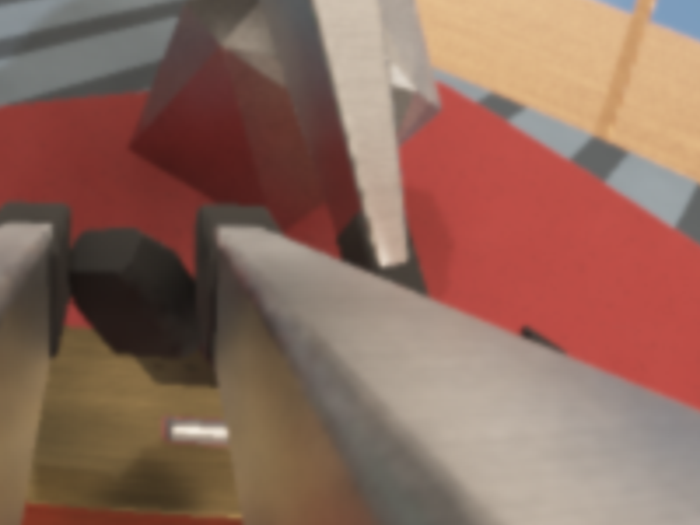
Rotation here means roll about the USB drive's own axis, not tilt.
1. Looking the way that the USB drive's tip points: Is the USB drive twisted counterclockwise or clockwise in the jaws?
Clockwise
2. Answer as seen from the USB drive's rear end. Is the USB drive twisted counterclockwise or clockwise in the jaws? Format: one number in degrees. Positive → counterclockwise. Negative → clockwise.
-20
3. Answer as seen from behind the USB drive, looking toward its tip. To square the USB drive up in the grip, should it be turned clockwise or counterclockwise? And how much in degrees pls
Counterclockwise, 20°
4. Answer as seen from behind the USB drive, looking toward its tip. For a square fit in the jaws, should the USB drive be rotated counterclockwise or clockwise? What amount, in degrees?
Counterclockwise, 20°
